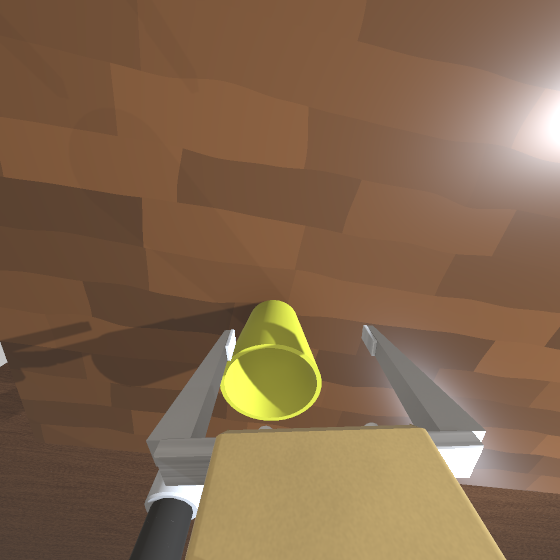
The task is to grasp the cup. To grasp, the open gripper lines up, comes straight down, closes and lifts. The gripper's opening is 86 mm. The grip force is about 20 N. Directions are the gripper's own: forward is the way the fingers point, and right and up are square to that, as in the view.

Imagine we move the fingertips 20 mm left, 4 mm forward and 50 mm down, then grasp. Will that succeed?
Yes

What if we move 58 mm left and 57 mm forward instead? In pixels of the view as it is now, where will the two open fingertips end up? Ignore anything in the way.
[183, 300] and [277, 297]
